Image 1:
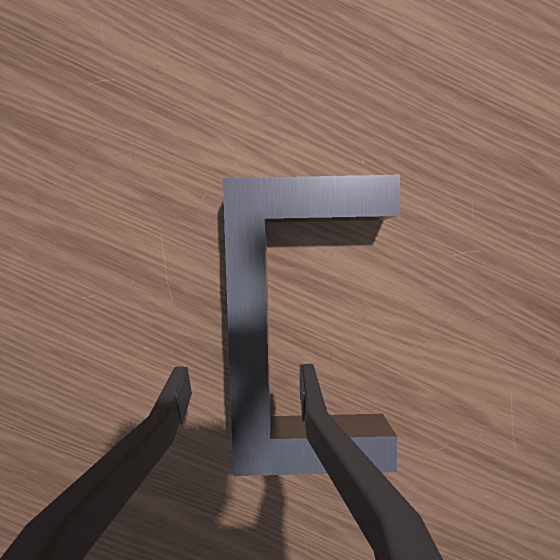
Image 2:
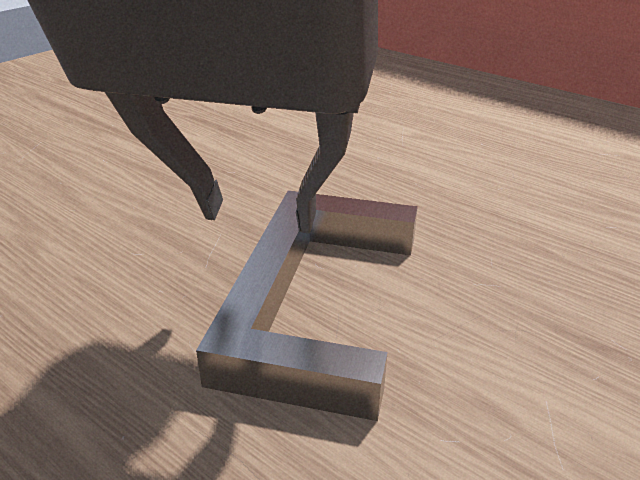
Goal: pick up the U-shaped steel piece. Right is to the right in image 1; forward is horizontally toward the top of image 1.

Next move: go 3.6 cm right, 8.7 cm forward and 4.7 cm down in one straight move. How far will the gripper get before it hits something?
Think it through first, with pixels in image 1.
Path of the gripper's tip: [244, 379] to [329, 162]
Height above the table: 5.2 cm to 0.5 cm
After 6.4 cm, a finger hits the U-shaped steel piece at [254, 248].
Answer: About 6.4 cm
